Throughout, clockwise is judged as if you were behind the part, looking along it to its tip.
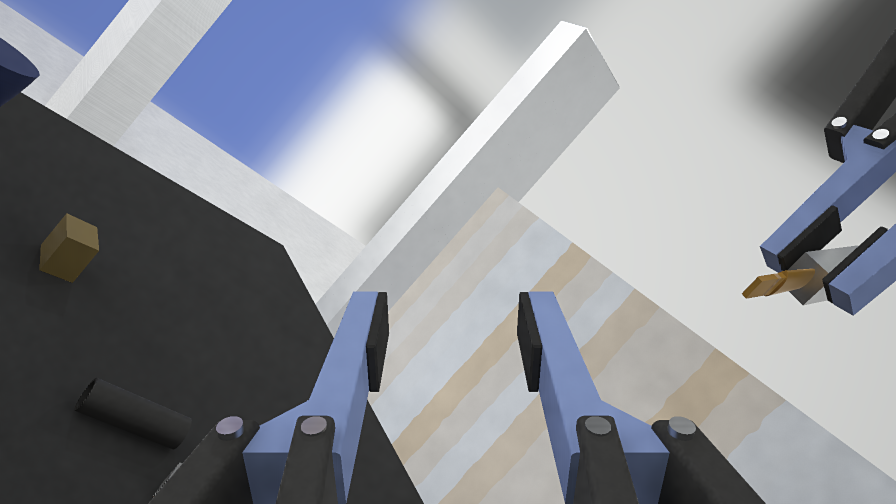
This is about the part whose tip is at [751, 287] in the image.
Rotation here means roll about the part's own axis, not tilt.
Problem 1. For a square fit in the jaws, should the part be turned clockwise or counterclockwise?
Clockwise
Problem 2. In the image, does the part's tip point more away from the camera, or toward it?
Toward
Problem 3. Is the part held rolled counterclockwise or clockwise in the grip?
Counterclockwise
